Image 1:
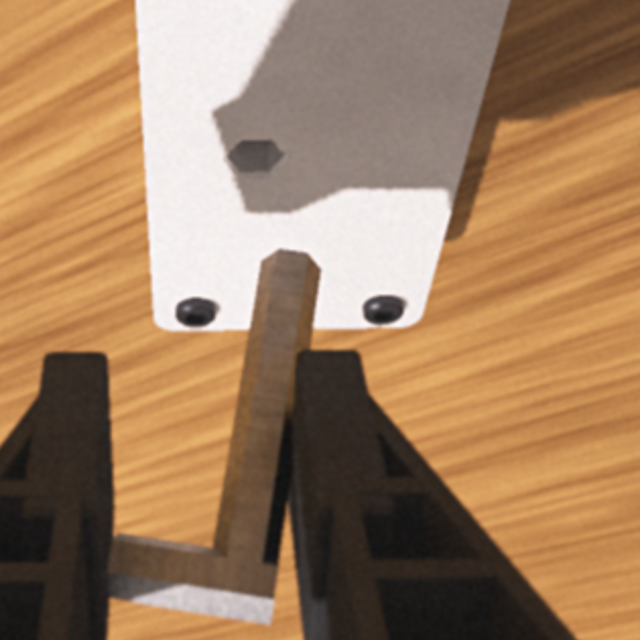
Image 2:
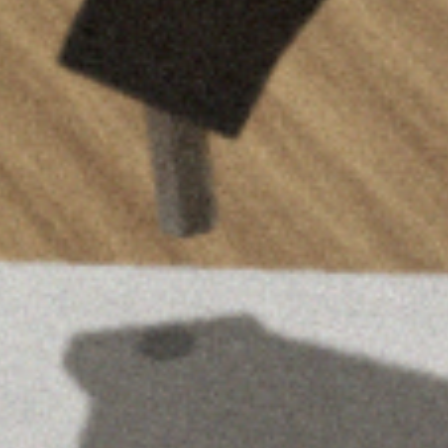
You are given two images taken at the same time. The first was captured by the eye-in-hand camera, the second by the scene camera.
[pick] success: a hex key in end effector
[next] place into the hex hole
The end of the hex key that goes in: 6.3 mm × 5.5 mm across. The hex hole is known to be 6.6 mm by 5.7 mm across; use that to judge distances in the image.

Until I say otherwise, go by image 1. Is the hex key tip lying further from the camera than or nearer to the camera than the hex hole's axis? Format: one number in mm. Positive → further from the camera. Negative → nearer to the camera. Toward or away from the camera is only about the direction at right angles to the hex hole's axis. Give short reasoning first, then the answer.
Image 1: tip at (291, 261), hex hole at (255, 159)
Image 2: tip at (190, 227), hex hole at (166, 340)
Let g be the gap along the axis, d the offset away from image 1's camera, and s the offset to the right in image 1
s ≈ 3.3 mm
In image 1 it looks 10.5 mm out along the axis: 0.78 g + 0.63 d - 0.01 s = 10.5
In image 2 it looks 3.5 mm across the axis (right is positive): -0.99 d - 0.16 s = 3.5
Solving: g = 16.8 mm, d = -4.1 mm
Final answer: -4.1

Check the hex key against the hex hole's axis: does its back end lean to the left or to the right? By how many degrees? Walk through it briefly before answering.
Tip at (291, 261)
30 mm back along its center line: (248, 539)
If it were straight, that would be at (307, 535)
The difference has a component of 60.0 px to the left
At about 10.92 px/mm, that's 60.0 / 10.92 = 5.5 mm
Its back end leans asin(5.5 / 30) = 11° that way, so its tip points to the right
Final answer: left, 11°

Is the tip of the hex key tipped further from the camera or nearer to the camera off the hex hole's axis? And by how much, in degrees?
nearer, 3°

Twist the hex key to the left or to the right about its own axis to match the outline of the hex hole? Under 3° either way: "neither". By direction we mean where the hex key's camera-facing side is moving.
neither
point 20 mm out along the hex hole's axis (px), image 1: (262, 312)
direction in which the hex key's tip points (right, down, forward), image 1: [0.17, -0.90, 0.40]
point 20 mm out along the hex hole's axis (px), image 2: (150, 182)
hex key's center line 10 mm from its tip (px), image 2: (178, 137)
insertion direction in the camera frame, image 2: [0.02, 0.87, 0.50]
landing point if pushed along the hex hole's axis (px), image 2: (202, 359)
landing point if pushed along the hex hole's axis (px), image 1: (284, 133)
